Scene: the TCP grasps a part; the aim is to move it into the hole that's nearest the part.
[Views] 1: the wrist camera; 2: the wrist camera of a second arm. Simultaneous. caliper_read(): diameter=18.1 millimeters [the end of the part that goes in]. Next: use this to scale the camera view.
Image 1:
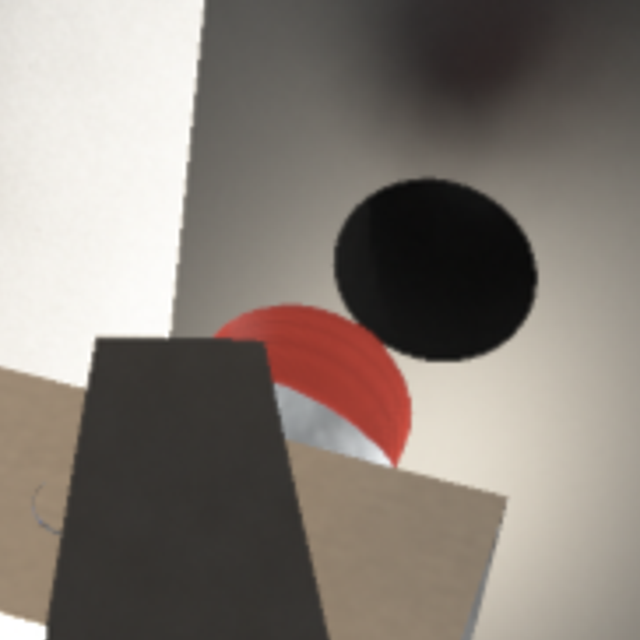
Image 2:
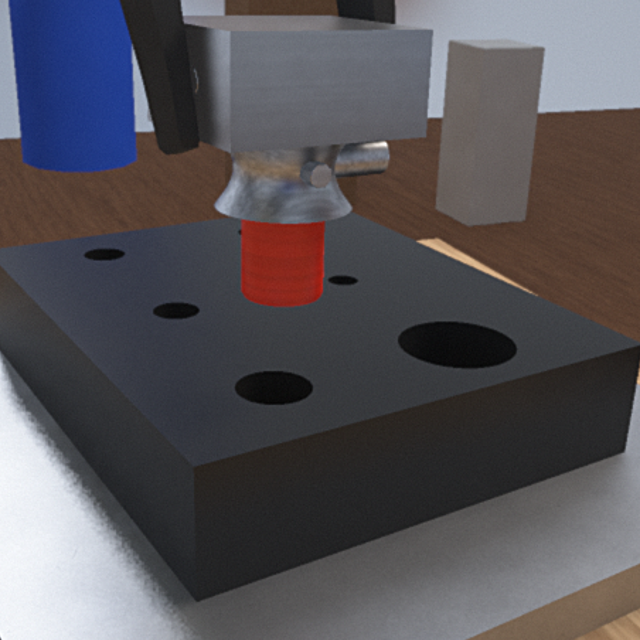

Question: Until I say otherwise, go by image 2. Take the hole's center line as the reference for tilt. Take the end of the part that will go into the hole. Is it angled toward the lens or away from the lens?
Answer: Toward the lens
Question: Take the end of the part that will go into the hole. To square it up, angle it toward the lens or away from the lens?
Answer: Away from the lens
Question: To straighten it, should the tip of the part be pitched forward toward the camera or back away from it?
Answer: The tip should be pitched back away from the camera.
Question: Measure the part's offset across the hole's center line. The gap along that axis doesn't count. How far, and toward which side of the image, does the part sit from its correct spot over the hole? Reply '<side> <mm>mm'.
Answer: right 1.5mm
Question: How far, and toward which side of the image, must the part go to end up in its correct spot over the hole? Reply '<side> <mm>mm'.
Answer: left 1.5mm
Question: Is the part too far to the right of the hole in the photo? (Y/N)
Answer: Y
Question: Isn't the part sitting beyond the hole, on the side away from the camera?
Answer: No
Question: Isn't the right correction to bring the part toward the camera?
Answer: No
